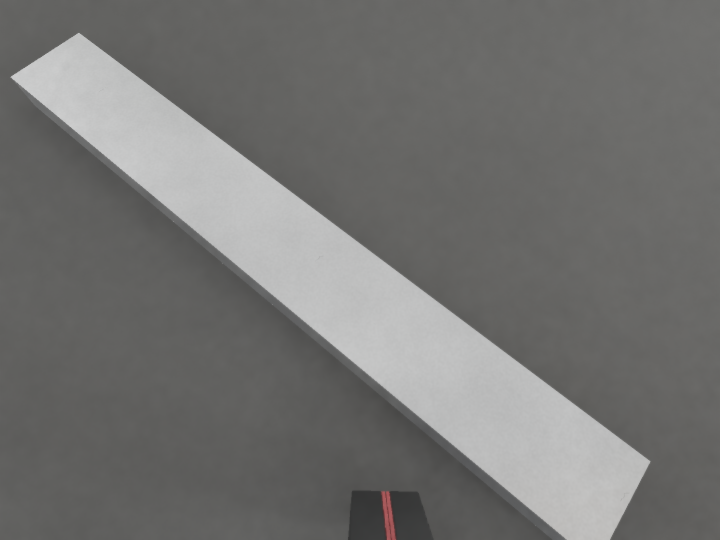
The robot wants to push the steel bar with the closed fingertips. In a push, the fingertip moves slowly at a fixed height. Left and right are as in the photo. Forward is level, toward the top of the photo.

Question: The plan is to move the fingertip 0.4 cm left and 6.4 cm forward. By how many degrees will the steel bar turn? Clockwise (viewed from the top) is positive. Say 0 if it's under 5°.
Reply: -15

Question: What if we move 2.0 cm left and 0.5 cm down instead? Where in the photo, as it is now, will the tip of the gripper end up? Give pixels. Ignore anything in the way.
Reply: [307, 517]
